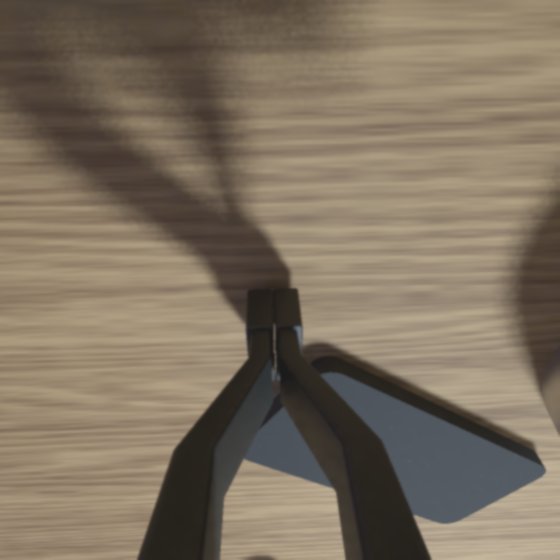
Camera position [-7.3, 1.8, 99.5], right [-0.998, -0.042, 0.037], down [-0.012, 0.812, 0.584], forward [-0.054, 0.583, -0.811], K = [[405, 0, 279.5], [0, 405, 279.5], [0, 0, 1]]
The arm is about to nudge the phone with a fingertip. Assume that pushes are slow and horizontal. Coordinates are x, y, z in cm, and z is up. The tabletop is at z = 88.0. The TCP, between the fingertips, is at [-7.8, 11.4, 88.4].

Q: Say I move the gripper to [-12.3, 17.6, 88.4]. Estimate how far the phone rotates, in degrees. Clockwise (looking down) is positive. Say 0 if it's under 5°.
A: 0
